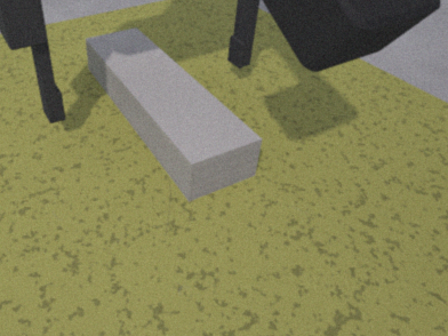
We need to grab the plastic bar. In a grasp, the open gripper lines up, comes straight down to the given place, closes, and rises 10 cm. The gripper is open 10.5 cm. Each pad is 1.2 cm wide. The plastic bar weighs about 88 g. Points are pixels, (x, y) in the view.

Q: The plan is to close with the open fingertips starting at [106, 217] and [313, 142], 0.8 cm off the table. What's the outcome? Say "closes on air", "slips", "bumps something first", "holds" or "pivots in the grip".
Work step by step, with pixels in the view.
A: Way in: clear.
The fingers overlap it by 1.4 cm from their tips.
Width at the pads: 3.4 cm
Once gripped, the pads press on it head-on.
Weight: about 88 g
Center of mass: [157, 96], 6.3 cm horizontally from the middle of where it's gripped
The pads can hold that.
Answer: holds
